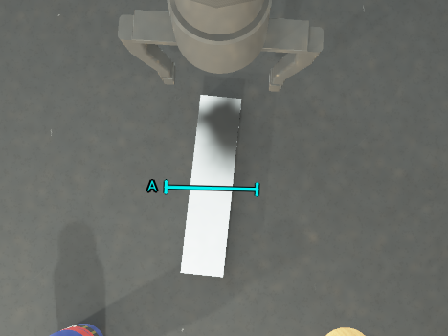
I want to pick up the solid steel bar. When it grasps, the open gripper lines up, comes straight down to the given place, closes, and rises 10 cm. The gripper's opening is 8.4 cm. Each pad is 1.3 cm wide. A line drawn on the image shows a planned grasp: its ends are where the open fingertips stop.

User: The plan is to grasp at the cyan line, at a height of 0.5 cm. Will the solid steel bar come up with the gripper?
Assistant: Yes
